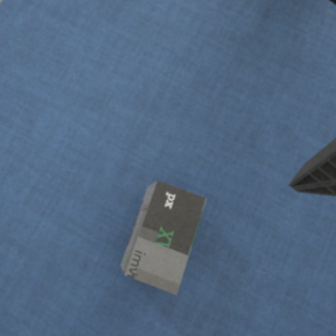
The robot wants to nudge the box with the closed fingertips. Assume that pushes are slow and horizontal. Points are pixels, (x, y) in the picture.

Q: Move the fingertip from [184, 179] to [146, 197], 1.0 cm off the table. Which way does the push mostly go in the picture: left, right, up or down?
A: left

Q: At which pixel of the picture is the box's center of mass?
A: [160, 234]

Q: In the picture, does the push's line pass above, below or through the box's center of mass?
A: Above it

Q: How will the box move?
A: It slides, and turns counterclockwise by about 20° (seen from above).
